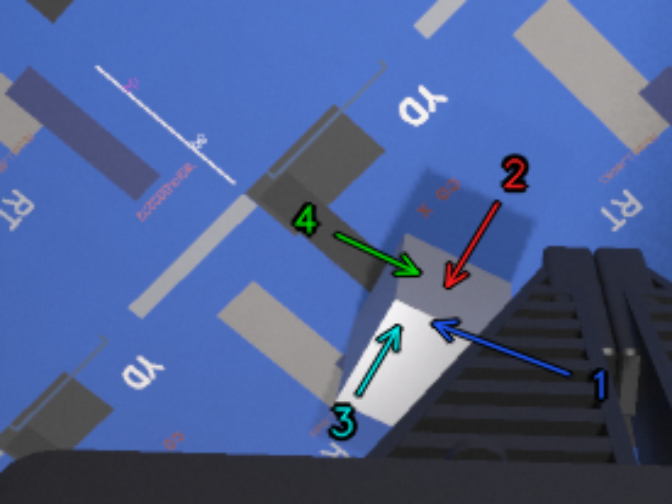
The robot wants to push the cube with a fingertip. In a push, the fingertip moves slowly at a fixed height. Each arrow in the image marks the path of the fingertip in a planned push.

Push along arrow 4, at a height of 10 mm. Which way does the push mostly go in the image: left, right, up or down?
right

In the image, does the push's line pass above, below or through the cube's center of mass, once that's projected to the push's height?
Above it

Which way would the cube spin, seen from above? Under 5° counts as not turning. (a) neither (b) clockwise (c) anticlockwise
b
